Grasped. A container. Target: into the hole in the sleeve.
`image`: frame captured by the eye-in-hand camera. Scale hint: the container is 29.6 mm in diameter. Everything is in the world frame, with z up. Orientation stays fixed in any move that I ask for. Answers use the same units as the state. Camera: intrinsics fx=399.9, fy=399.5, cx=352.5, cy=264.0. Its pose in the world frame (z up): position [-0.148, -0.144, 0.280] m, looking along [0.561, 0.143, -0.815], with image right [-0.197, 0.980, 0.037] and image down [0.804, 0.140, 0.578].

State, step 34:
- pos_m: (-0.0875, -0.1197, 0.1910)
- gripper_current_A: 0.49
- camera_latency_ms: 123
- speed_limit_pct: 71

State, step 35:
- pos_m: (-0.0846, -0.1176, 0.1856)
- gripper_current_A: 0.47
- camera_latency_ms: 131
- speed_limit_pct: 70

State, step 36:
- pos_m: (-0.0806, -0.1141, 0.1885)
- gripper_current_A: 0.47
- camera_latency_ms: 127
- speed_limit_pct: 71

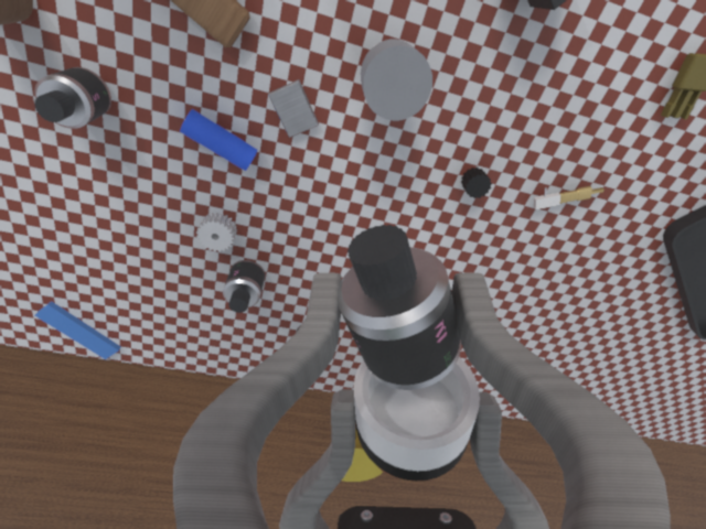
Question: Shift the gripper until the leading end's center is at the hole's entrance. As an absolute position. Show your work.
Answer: Now at (-0.0806, -0.1141, 0.1885)
Move by (0.0156, 0.0055, 0.0013)
x: -0.0806 + 0.0156 = -0.0650
y: -0.1141 + 0.0055 = -0.1086
z: 0.1885 + 0.0013 = 0.1898
Answer: (-0.0650, -0.1086, 0.1898)
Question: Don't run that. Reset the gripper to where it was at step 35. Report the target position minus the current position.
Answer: (-0.0040, -0.0035, -0.0029)
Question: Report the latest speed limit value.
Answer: 71%
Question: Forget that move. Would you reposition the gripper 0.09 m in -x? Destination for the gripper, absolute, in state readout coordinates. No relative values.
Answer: (-0.1706, -0.1141, 0.1885)
